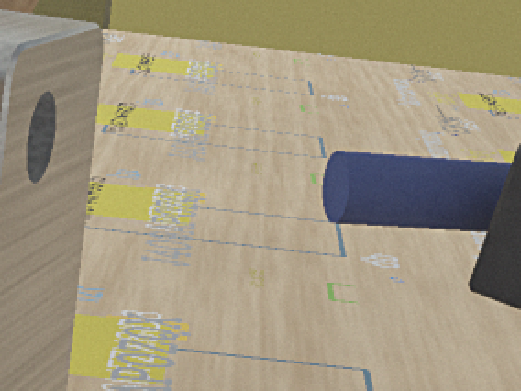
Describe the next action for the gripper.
Swing the held piece's rear end 4 degrees toward the bottom of the picture and 29 degrees toward the viewer, pivoting on its tip. Move the held piece 2.9 mm toward the viewer. Then push it straight in.
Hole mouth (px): (41, 137)
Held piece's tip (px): (335, 186)
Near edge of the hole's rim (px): (28, 135)
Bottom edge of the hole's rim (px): (34, 183)
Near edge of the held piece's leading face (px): (348, 187)
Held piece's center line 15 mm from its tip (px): (466, 195)
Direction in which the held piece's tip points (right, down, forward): [-0.93, -0.08, -0.35]

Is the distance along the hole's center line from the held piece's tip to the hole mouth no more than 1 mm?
No
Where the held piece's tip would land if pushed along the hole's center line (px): (48, 143)
